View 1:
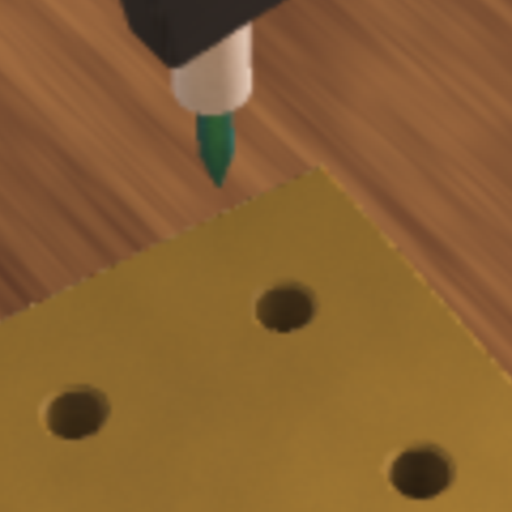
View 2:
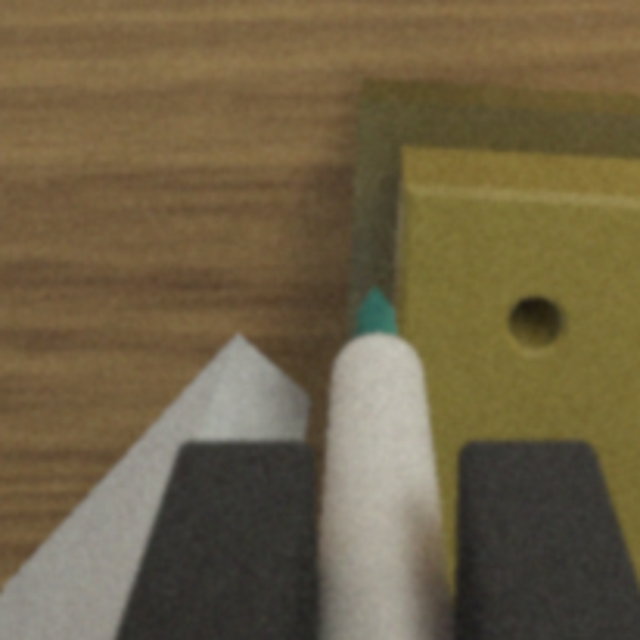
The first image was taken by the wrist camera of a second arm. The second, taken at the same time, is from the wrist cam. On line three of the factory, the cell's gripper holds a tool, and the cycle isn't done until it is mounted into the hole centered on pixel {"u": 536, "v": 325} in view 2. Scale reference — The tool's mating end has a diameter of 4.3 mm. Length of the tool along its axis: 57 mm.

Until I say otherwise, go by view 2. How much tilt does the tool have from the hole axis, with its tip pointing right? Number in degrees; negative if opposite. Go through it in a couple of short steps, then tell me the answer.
Tip at (374, 289)
30 mm back along its center line: (380, 467)
If it were straight, that would be at (369, 460)
The difference has a component of 9.3 px right
At about 12.26 px/mm, that's 9.3 / 12.26 = 0.8 mm
Its rear end leans asin(0.8 / 30) = 2° that way, so its tip points left
Final answer: -2
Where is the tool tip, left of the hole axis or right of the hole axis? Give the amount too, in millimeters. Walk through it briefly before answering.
Tip at (374, 289), hole at (536, 325)
Gap along the axis ≈ 0.2 mm
Pushed straight in, it lands at (374, 288)
Its miss has a component of 151.6 px left
Scale that way ≈ 8.2 px/mm
Offset = 151.6 / 8.2 = 18.5 mm
Final answer: Left, 18.5 mm
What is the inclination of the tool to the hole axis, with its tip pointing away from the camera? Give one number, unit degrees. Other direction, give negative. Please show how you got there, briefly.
If it were straight, the tool would be seen about 25° from end-on
It's seen about 27° from end-on
Its rear end leans 27 - 25 = 2° farther from the camera, so its tip points closer to the camera
Final answer: -2
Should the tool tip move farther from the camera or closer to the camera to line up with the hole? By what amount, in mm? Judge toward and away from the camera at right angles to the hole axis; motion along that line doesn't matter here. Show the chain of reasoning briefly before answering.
View 2: tip at (374, 289), hole at (536, 325)
View 1: tip at (218, 186), hole at (283, 305)
Let g be the gap along the axis, d the offset away from view 2's camera, and s the offset to the right in view 2
s ≈ -18.5 mm
In view 2 it looks -9.9 mm out along the axis: 0.49 g + 0.86 d + 0.16 s = -9.9
In view 1 it looks 14.7 mm out along the axis: 0.63 g - 0.55 d - 0.54 s = 14.7
Solving: g = 0.3 mm, d = -8.2 mm
Final answer: Farther, 8.2 mm
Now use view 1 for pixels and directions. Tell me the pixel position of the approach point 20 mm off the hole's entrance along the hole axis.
(280, 190)
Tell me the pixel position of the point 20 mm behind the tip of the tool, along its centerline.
(211, 73)
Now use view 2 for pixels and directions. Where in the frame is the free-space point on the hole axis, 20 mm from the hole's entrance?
(578, 432)
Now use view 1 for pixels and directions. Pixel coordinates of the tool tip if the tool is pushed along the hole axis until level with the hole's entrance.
(218, 187)
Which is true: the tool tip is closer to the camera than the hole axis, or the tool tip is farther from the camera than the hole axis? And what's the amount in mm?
Farther, 19.0 mm
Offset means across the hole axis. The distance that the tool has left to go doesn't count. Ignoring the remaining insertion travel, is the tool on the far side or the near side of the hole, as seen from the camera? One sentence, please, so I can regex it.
It is on the far side.
